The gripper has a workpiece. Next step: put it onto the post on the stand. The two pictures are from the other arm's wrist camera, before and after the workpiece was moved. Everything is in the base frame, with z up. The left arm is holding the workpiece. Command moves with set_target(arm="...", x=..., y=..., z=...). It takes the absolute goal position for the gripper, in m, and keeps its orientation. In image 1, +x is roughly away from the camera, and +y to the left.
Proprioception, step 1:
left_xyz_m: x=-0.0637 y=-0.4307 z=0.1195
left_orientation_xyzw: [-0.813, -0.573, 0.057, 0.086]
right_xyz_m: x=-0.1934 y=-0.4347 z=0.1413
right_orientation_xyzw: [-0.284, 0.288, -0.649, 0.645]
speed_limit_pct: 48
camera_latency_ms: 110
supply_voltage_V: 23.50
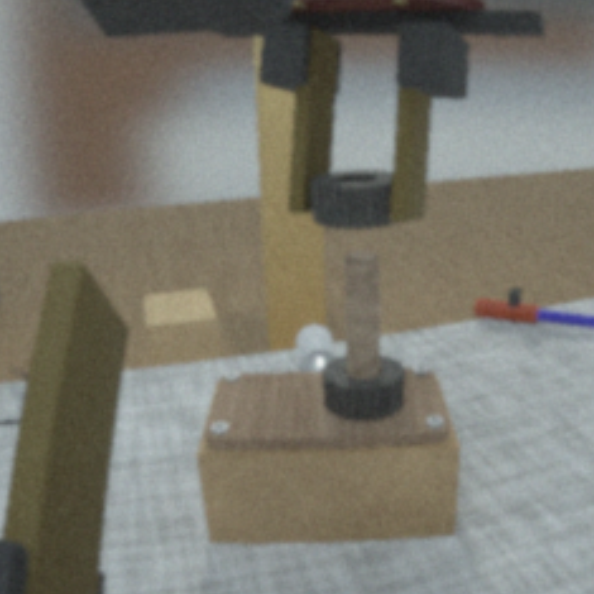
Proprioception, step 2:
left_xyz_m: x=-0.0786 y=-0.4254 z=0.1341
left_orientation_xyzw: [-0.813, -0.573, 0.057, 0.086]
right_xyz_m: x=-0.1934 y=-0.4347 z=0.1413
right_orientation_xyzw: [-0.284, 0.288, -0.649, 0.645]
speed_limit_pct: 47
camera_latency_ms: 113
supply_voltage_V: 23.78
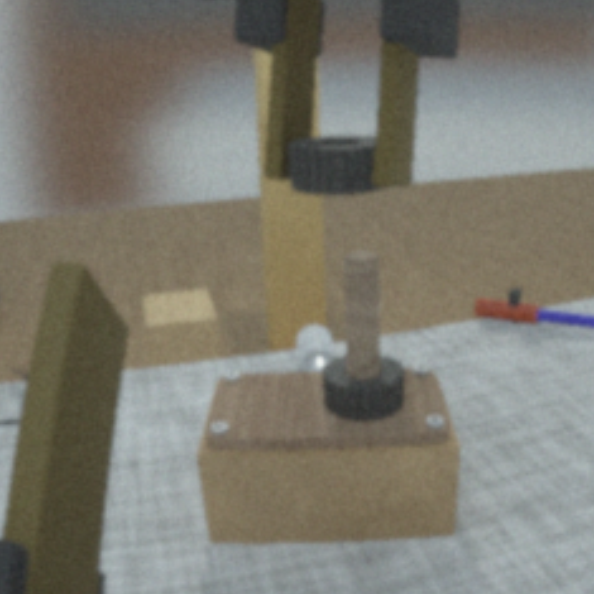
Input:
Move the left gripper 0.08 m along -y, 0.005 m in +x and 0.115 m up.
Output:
set_target(arm="left", x=-0.0736, y=-0.5054, z=0.2491)
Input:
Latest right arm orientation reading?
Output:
[-0.284, 0.288, -0.649, 0.645]
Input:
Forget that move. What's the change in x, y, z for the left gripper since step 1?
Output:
x=-0.0149 y=0.0053 z=0.0146
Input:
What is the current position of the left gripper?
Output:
x=-0.0786 y=-0.4254 z=0.1341
